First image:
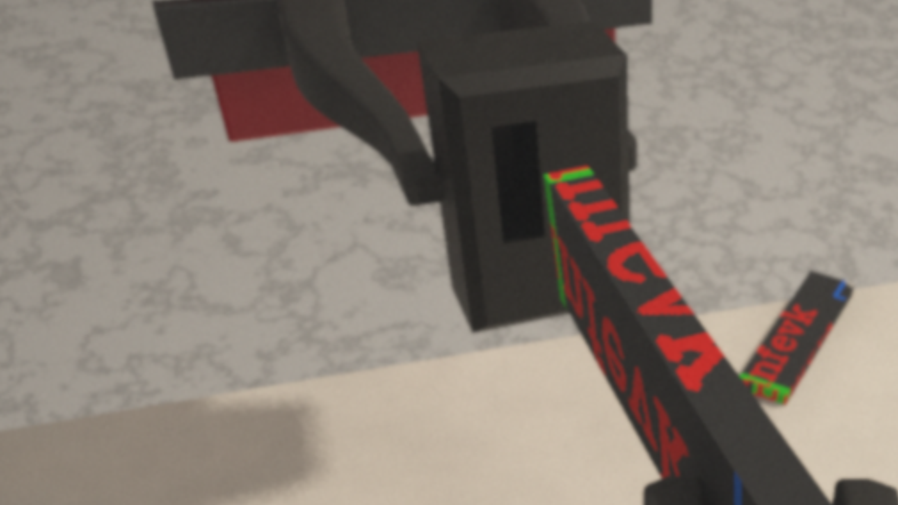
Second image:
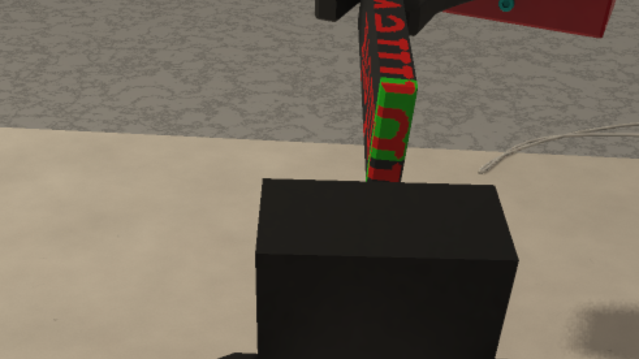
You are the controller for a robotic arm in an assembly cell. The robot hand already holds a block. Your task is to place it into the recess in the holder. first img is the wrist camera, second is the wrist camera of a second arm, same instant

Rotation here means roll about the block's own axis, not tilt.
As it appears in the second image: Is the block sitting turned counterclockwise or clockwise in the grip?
Clockwise
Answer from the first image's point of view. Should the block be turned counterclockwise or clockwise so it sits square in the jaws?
Clockwise
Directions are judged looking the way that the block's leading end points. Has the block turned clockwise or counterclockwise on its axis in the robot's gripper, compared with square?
Counterclockwise
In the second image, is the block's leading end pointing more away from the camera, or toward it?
Toward
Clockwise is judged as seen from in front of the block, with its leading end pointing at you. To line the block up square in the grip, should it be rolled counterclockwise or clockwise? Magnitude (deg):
Counterclockwise, 3.8 degrees
